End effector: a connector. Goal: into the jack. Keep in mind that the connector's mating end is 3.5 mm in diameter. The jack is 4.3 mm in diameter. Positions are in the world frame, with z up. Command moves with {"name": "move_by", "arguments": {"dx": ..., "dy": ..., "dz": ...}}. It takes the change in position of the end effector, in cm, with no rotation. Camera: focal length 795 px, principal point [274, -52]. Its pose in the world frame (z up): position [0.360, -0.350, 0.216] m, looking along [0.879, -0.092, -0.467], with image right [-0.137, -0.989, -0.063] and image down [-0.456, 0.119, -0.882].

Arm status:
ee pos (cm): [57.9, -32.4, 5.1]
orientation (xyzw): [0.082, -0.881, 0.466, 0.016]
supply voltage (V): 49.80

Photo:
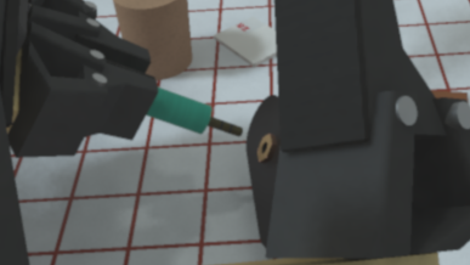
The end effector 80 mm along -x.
{"name": "move_by", "arguments": {"dx": -8.0, "dy": 0.0, "dz": 0.0}}
